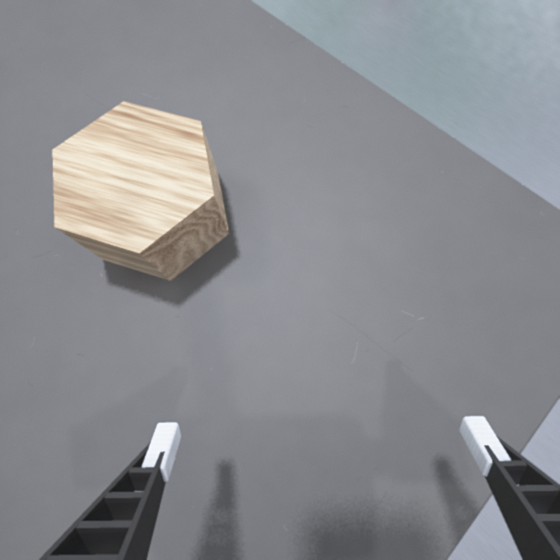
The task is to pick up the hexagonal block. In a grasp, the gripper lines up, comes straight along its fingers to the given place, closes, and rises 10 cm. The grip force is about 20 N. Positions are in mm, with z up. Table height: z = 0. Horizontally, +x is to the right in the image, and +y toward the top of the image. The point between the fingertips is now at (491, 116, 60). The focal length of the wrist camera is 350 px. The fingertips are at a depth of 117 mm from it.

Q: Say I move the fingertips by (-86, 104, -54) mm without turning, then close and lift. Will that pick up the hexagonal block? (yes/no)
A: yes

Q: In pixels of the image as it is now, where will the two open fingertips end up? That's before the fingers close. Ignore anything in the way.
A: (75, 222) and (238, 217)

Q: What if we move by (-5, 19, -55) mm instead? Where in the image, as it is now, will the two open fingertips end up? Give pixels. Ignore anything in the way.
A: (205, 374) and (392, 370)

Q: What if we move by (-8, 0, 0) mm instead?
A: (157, 430) and (437, 424)
